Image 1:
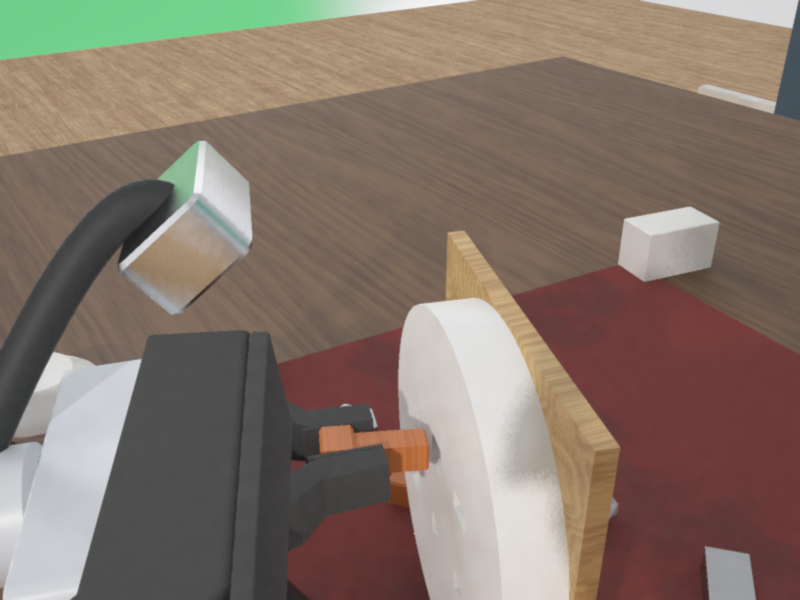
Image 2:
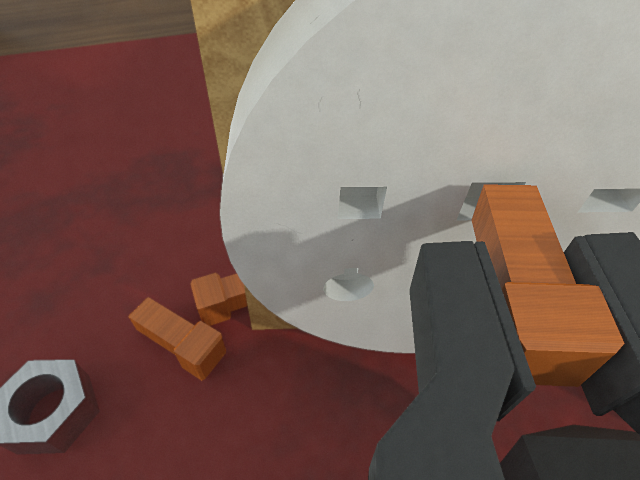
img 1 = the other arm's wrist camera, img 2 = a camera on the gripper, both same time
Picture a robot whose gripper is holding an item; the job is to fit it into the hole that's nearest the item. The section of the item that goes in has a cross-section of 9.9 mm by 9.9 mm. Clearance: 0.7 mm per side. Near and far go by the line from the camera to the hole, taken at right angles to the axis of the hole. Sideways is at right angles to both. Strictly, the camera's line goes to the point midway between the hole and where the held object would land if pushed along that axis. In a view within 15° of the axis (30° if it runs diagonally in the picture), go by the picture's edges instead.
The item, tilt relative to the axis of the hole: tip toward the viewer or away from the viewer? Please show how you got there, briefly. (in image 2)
If it were straight, the item would be seen about 51° from end-on
It's seen about 47° from end-on
Its rear end leans 51 - 47 = 4° toward the viewer, so its tip points away from the viewer
=> away

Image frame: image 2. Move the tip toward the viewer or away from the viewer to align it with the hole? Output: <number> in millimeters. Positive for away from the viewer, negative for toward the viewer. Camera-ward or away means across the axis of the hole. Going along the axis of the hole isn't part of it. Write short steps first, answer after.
Image 2: tip at (501, 200), hole at (489, 202)
Image 1: tip at (427, 448), hole at (436, 455)
Let g be the gap along the axis, d the offset away from image 2's camera, and s the offset to the right in image 2
s ≈ 2.2 mm
In image 2 it looks 0.7 mm out along the axis: 0.77 g + 0.64 d - 0.01 s = 0.7
In image 1 it looks -2.6 mm across the axis (down is positive): 0.99 d + 0.12 s = -2.6
Solving: g = 3.3 mm, d = -2.9 mm
=> +2.9

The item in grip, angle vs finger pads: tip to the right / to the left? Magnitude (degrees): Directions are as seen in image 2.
right, 6 degrees

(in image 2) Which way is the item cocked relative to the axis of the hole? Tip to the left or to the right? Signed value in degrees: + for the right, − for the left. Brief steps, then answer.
Tip at (501, 200)
30 mm back along its center line: (543, 336)
If it were straight, that would be at (563, 337)
The difference has a component of 17.3 px to the left
At about 7.02 px/mm, that's 17.3 / 7.02 = 2.5 mm
Its rear end leans asin(2.5 / 30) = 5° that way, so its tip points to the right
=> +5

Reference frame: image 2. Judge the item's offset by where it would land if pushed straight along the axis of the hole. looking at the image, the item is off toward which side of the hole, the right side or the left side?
the right side

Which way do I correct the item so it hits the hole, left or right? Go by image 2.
left
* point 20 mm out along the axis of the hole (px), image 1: (377, 464)
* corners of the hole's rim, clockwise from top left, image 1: (432, 431), (441, 452), (440, 479), (431, 457)
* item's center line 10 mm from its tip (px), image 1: (397, 450)
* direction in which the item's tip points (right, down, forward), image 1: [0.99, -0.06, 0.10]
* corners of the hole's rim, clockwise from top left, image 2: (471, 182), (526, 182), (505, 219), (456, 220)
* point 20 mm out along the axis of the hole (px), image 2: (522, 280)
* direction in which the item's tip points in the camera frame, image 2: [0.06, -0.76, 0.65]
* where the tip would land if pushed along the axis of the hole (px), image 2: (496, 189)
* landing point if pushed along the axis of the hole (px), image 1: (436, 447)
